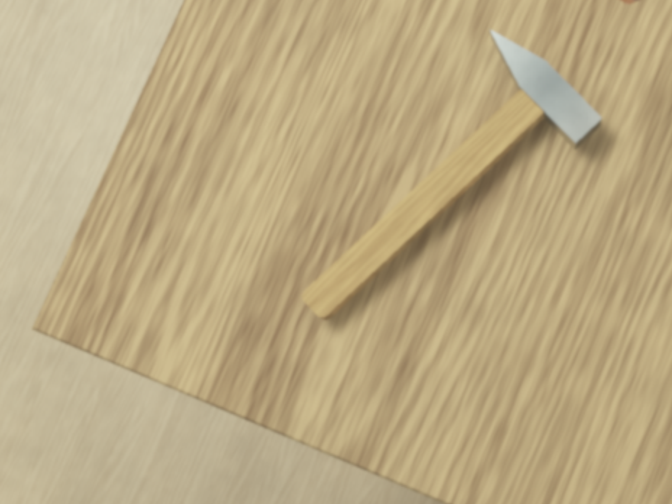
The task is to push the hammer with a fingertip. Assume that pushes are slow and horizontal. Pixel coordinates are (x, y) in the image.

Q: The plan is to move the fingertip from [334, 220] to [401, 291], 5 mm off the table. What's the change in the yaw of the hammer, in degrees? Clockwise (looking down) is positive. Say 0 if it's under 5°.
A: -18
